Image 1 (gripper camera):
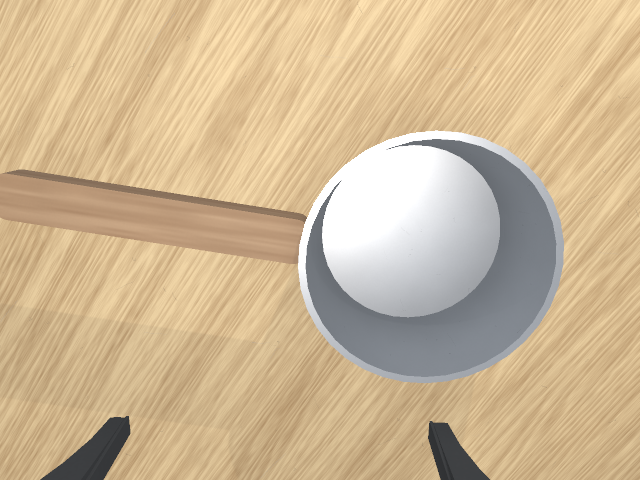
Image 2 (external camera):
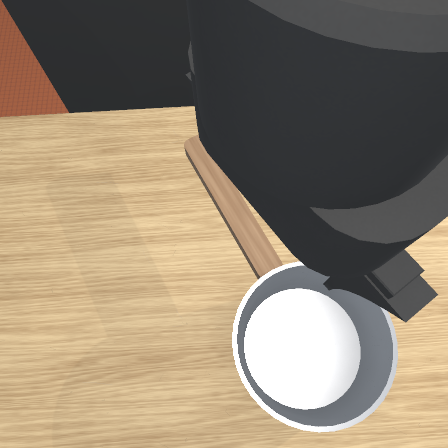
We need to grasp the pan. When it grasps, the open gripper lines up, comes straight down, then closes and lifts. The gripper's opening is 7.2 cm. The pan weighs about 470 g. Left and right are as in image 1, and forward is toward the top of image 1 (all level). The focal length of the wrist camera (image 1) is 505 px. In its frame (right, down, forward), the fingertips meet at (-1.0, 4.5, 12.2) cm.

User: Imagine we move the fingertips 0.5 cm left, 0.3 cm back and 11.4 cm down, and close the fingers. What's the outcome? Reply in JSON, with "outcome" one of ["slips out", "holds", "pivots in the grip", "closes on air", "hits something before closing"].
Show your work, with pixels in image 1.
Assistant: Open fingertips: (212, 276) and (369, 278)
Their height above the table: 6.4 cm
Way in: clear.
Between the pads: nothing. They close 0.5 cm short of it.
Answer: {"outcome": "closes on air"}
